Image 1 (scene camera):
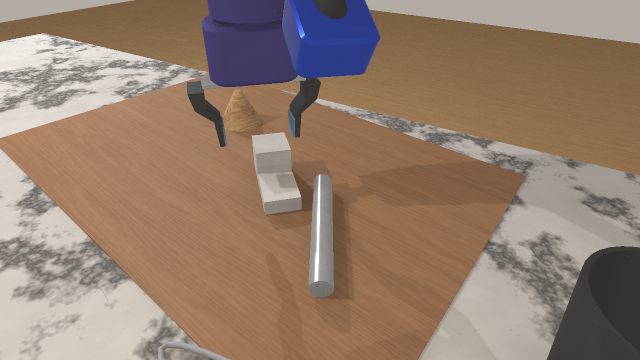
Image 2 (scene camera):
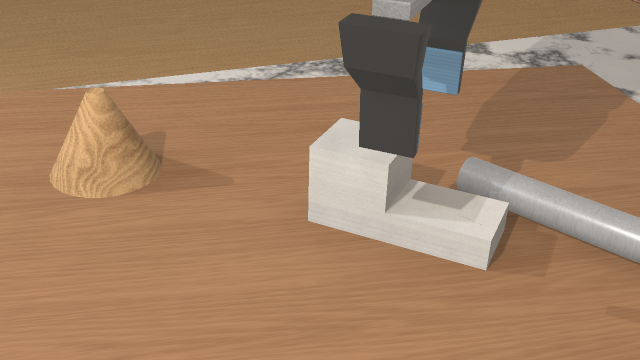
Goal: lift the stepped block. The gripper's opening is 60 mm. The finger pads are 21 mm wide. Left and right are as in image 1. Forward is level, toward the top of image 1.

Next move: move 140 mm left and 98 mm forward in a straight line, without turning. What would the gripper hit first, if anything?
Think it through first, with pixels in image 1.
Path of the gripper's tip: (259, 136) to (147, 92)
Height above the table: 61 mm to 61 mm
Nothing is in the way.
Answer: Nothing
